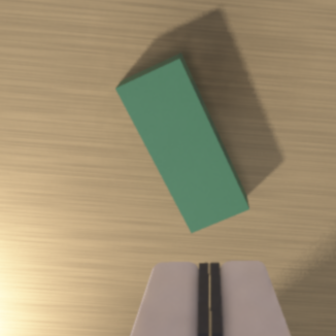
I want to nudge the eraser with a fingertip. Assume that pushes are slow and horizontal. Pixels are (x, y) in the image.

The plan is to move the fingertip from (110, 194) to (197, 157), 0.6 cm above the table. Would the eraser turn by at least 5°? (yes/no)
yes
